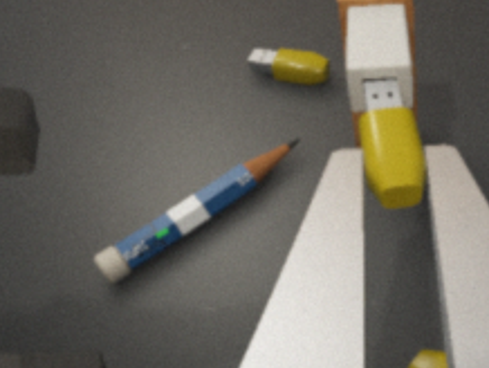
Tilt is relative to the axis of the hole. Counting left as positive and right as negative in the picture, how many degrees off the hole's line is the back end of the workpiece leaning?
-6°
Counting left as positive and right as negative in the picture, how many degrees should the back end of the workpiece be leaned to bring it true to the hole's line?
6°
